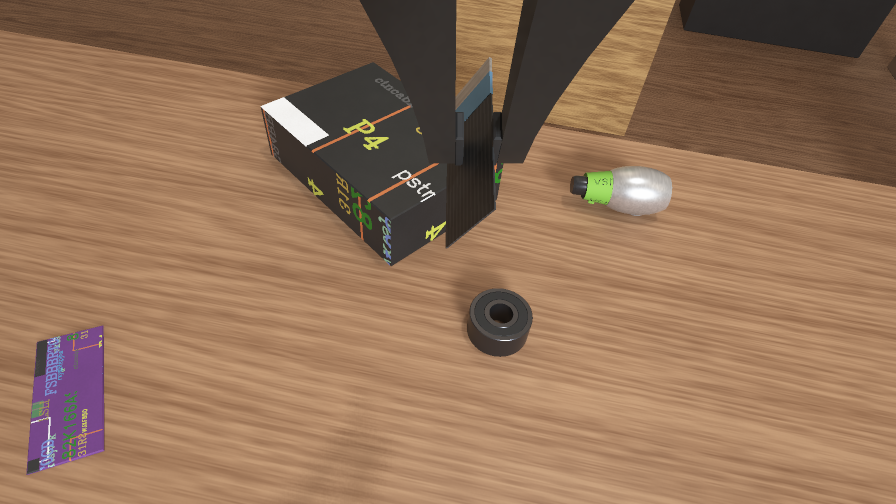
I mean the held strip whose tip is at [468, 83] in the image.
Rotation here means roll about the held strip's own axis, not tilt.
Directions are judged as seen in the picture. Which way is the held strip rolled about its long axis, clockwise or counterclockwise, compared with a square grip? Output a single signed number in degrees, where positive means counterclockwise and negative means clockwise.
-31
